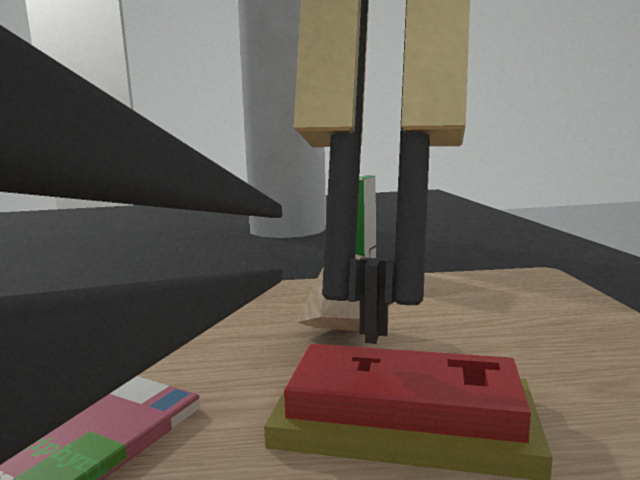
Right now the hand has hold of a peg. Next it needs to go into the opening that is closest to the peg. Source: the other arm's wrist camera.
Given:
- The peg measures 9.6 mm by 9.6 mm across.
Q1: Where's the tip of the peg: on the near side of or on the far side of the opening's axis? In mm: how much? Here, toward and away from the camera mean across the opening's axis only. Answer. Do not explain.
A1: 1.1 mm to the far side
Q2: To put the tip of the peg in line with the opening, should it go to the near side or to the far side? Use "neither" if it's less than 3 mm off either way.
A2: neither
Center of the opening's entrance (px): (364, 364)
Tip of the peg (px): (372, 337)
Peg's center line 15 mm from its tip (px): (372, 296)
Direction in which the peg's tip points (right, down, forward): [0.02, 0.97, 0.23]
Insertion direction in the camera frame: [0.03, 0.97, 0.23]
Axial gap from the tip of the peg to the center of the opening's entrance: 9.4 mm
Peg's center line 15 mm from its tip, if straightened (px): (372, 296)
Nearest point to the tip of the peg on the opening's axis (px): (364, 338)
